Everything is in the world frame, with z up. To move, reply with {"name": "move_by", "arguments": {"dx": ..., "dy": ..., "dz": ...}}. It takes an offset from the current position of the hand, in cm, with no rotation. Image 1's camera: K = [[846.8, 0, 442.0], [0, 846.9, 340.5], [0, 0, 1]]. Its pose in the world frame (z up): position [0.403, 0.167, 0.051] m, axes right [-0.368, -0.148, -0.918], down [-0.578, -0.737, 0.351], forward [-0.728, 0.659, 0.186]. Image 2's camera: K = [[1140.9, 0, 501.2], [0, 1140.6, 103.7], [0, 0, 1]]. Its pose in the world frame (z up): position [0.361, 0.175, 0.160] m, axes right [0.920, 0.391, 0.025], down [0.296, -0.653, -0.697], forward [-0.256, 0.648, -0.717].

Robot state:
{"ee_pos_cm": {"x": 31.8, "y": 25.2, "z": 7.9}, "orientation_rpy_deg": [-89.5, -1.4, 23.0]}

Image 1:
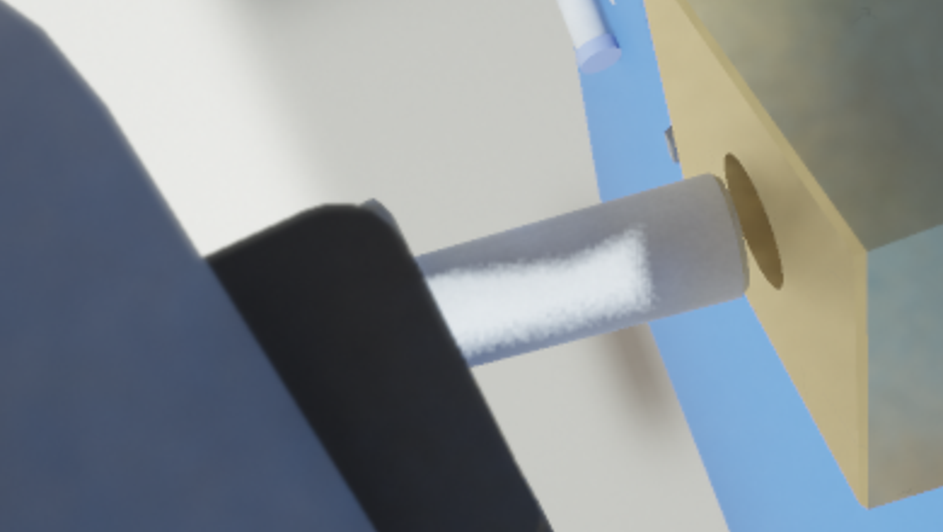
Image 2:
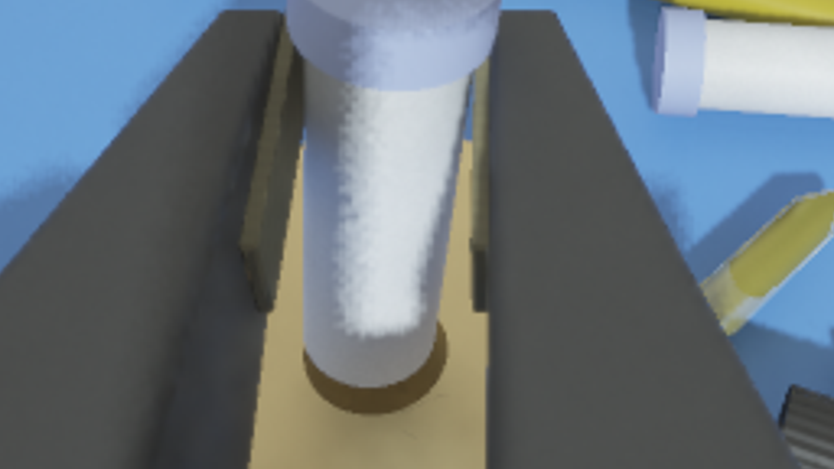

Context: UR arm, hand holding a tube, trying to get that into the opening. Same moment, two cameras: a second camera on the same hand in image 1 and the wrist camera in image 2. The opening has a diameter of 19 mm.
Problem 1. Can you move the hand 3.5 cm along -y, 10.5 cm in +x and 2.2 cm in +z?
{"name": "move_by", "arguments": {"dx": 10.5, "dy": -3.5, "dz": 2.2}}
